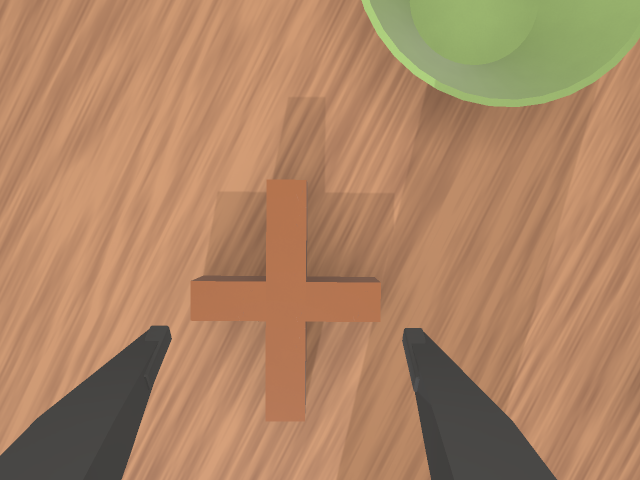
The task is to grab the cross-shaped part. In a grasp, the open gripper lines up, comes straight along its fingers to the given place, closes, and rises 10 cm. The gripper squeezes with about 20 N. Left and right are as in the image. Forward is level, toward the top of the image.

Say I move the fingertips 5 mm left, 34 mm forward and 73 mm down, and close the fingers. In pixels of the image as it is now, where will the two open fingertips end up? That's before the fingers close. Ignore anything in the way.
(208, 232) and (365, 234)

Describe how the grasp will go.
It's held firmly, and lifts cleanly.

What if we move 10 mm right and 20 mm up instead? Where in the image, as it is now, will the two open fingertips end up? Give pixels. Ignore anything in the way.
(182, 348) and (449, 350)

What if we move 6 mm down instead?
(177, 328) and (400, 330)

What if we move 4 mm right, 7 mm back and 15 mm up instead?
(168, 366) and (425, 368)

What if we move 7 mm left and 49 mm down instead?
(191, 306) and (366, 307)

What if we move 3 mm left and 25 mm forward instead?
(160, 261) and (393, 264)

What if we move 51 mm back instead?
(172, 474) and (401, 476)

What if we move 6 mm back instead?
(171, 348) and (402, 350)
